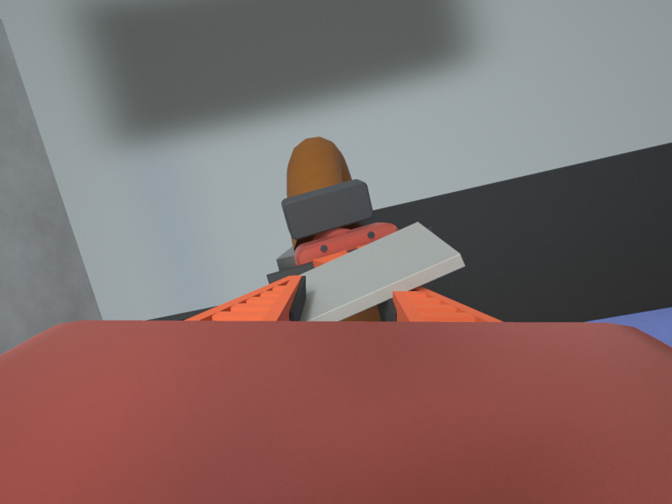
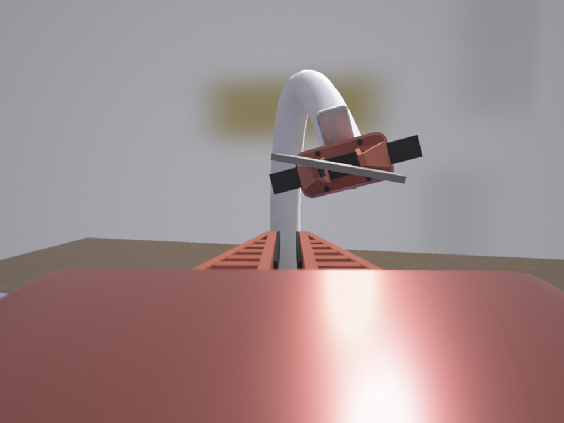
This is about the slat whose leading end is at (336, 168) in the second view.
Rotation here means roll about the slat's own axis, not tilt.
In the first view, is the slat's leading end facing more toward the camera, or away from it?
away
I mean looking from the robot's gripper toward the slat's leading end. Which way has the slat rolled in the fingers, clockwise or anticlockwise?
anticlockwise
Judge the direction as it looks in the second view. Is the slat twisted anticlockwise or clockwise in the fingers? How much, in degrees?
clockwise, 25 degrees
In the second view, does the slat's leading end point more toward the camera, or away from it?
toward
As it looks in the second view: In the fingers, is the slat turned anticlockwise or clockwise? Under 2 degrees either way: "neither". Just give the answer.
clockwise
